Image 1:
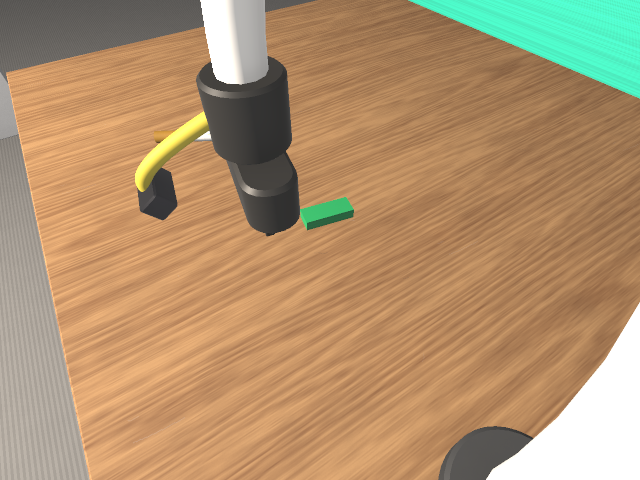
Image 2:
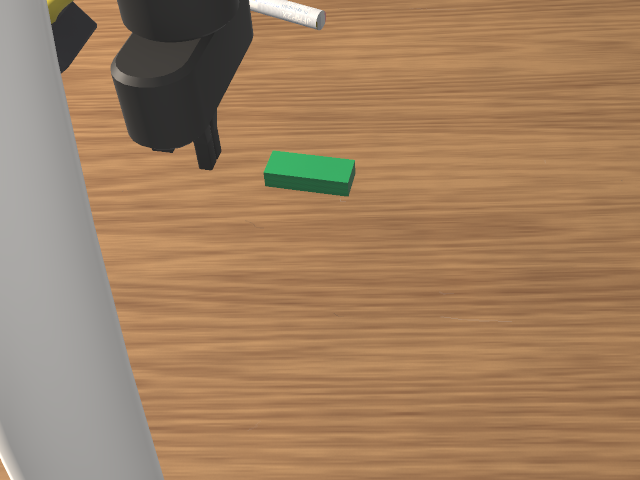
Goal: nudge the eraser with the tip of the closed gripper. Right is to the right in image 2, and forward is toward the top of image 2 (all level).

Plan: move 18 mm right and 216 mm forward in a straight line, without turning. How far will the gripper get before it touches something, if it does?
About 182 mm
